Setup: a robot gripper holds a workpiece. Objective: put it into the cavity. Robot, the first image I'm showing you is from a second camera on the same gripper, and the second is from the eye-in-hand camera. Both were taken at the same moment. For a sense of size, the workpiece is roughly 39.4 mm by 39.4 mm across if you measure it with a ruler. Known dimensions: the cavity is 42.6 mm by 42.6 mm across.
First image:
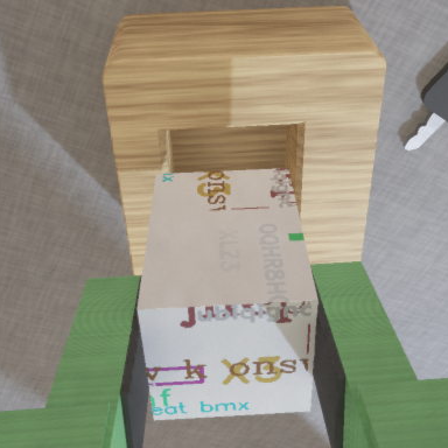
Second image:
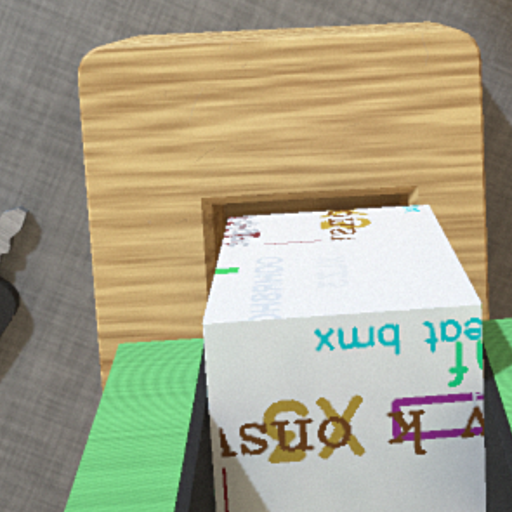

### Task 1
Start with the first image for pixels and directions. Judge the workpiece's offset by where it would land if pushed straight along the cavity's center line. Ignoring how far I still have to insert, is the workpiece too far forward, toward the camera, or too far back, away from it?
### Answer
It's too far back.

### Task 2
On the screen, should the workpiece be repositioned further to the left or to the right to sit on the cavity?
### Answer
It should be repositioned further to the right.

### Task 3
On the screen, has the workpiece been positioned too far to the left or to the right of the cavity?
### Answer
It has been positioned too far to the left.

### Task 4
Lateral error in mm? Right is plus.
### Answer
-4 mm

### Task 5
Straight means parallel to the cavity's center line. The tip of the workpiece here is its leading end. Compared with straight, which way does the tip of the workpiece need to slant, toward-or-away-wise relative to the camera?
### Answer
Toward the camera

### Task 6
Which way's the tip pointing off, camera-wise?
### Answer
Away from the camera.

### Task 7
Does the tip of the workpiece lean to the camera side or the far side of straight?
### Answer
It leans to the far side, by 2°.
